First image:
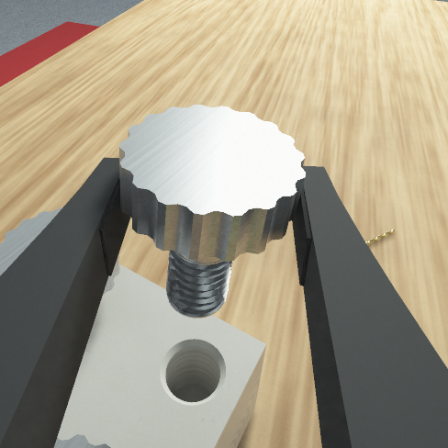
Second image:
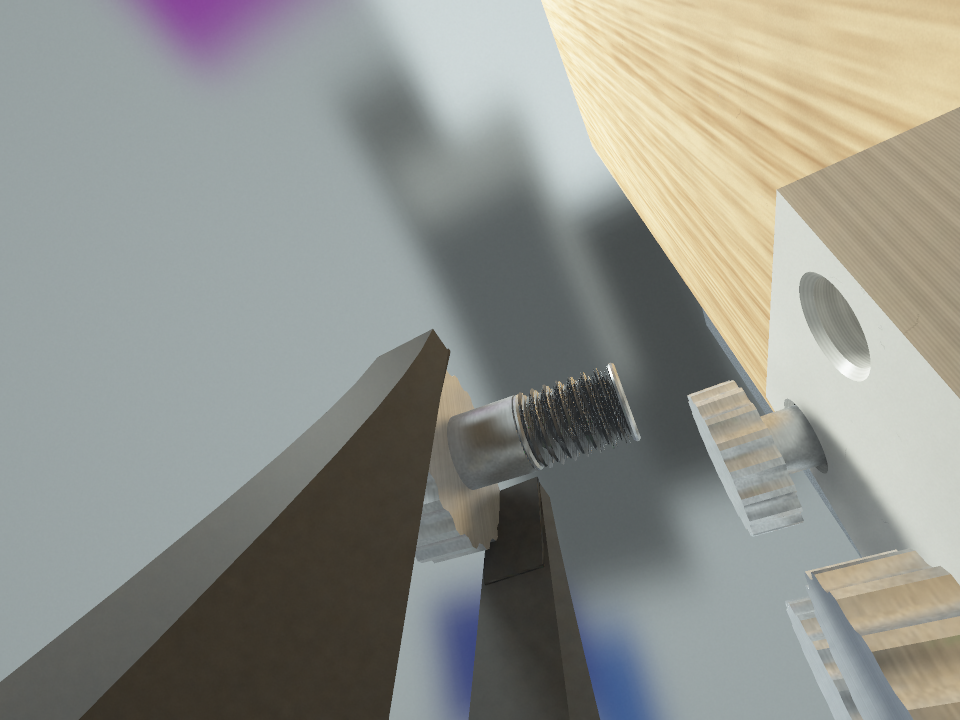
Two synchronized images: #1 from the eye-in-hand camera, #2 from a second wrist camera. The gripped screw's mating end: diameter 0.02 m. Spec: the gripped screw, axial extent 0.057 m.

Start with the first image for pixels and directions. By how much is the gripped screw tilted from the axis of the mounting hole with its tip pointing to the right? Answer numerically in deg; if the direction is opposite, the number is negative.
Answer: -3
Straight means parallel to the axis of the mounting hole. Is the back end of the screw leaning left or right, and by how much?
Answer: Right, 3°
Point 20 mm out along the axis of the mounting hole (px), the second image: (733, 362)
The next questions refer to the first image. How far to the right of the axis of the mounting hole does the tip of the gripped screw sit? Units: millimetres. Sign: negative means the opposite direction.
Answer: 0
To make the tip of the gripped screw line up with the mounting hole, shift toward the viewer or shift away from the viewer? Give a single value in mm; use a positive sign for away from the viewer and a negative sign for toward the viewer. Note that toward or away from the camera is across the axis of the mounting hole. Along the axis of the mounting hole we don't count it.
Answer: 0
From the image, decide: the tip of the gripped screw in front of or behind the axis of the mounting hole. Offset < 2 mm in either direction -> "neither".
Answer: neither
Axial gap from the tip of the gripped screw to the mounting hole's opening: 44 mm
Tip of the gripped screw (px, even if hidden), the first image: (196, 292)
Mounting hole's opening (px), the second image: (831, 326)
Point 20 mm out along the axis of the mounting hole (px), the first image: (194, 338)
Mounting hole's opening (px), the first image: (193, 370)
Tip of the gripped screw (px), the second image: (627, 400)
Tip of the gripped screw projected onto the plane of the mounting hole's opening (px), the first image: (193, 369)
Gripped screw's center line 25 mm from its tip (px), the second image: (527, 432)
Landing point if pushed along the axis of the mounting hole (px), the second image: (830, 325)
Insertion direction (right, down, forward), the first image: [-0.06, 0.86, 0.51]
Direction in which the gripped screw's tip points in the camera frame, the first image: [-0.12, 0.85, 0.51]
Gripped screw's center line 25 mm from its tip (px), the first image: (203, 237)
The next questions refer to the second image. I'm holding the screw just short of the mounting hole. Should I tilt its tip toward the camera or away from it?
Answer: Toward the camera.
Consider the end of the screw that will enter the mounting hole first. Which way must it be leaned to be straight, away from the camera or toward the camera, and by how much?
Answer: Toward the camera, 2°
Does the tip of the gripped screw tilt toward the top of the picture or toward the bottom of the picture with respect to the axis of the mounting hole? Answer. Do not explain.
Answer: Down
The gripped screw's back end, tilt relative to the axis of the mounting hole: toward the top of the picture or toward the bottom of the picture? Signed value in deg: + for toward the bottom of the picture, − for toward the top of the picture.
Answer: -3
